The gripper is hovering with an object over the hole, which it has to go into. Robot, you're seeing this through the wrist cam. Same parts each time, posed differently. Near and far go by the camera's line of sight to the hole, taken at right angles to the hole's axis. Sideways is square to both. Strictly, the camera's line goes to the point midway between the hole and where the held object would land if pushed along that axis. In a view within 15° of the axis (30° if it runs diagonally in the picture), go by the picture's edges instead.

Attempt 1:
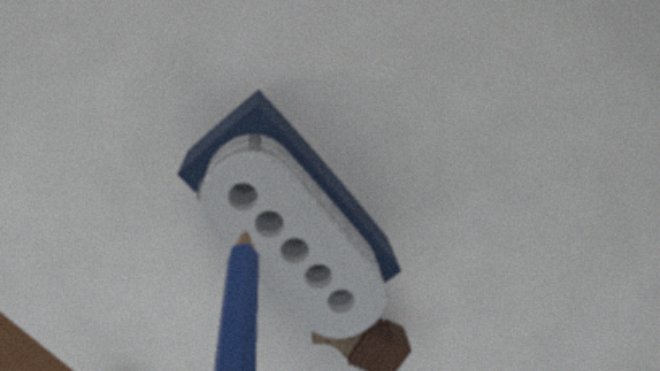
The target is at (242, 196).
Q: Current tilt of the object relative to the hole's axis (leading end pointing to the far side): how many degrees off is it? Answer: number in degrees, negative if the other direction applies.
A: 0
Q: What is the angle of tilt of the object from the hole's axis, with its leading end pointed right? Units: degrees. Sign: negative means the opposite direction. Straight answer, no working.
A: 0
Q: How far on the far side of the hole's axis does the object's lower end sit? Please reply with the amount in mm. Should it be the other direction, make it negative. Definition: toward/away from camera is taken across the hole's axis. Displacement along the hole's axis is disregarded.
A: 10

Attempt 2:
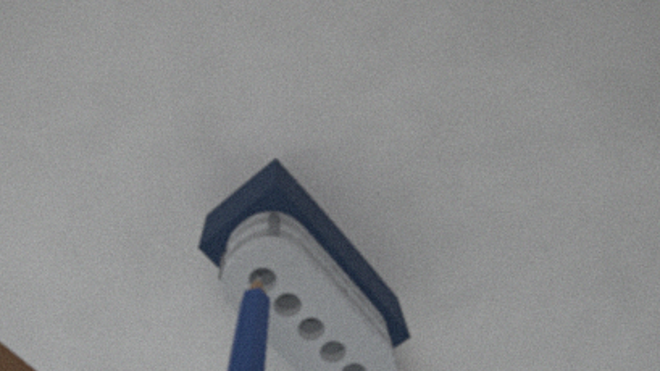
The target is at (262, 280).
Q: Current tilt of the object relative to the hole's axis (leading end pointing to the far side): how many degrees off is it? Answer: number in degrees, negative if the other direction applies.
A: 8
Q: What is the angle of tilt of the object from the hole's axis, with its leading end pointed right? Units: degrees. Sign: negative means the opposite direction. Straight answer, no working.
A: 2
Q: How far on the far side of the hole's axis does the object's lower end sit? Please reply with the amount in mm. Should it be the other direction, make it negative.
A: -3

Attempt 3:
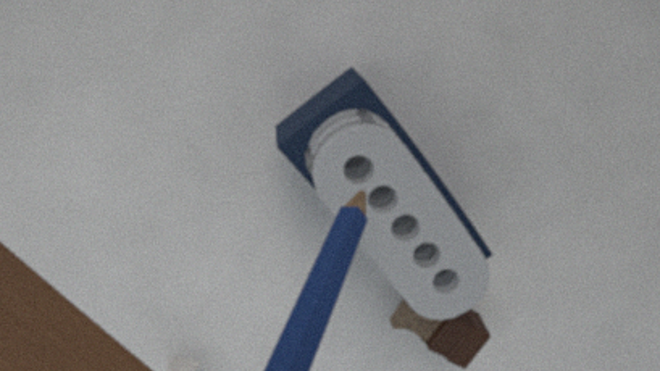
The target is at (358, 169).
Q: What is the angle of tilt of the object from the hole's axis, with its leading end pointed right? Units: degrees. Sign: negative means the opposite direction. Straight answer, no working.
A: 20
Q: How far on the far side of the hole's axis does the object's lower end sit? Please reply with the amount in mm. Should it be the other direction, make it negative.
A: 2

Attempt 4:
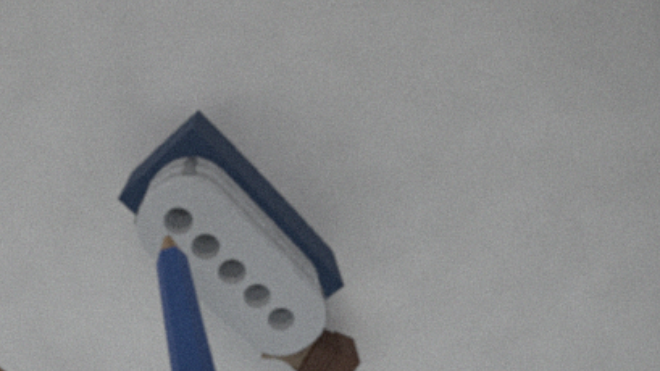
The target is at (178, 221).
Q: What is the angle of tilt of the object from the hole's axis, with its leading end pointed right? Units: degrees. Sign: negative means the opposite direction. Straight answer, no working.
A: -9
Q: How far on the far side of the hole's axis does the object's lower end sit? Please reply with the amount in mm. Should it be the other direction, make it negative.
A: 2

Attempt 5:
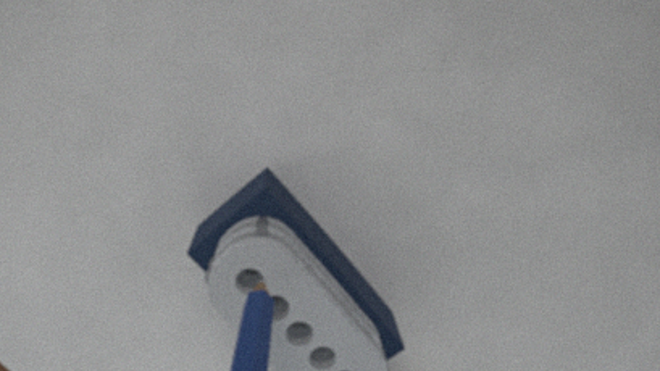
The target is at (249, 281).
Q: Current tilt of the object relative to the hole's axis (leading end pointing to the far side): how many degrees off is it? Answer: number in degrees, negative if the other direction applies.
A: 4
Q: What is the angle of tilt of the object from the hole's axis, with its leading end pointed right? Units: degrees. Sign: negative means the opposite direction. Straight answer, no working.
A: 2
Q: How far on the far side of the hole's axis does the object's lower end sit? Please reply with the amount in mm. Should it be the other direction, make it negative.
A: -1

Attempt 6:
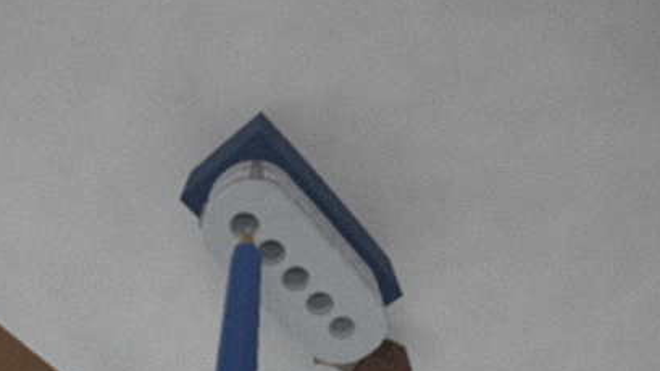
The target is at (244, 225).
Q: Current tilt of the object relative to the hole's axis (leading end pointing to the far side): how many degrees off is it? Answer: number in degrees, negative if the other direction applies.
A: 0
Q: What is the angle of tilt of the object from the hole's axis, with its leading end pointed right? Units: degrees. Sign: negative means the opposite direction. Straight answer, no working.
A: 0
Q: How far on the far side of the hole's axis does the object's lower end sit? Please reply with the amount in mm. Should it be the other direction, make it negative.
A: -1

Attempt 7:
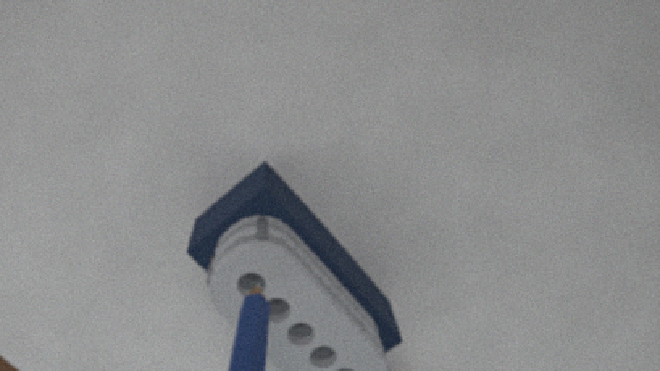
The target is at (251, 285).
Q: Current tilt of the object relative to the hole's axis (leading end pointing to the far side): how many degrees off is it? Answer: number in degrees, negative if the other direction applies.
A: 9
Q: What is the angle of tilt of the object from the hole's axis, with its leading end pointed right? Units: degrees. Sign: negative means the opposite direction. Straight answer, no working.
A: 2
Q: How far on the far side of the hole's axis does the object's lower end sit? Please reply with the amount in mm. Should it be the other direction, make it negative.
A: -1

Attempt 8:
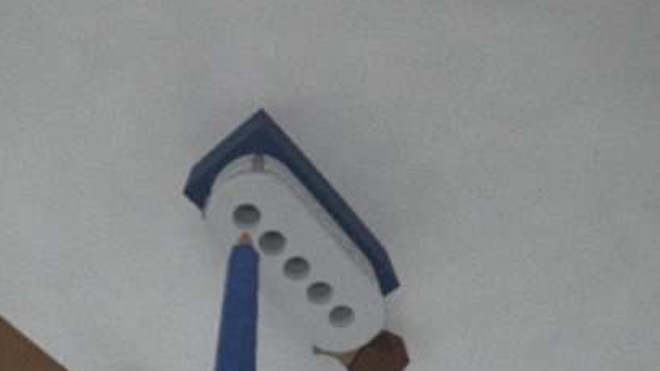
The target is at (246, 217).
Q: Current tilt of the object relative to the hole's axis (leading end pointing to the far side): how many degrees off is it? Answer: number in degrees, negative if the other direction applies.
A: 0
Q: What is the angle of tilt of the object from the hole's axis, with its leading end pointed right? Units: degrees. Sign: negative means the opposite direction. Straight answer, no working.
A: 0
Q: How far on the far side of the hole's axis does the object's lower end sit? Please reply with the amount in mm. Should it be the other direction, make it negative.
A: 0
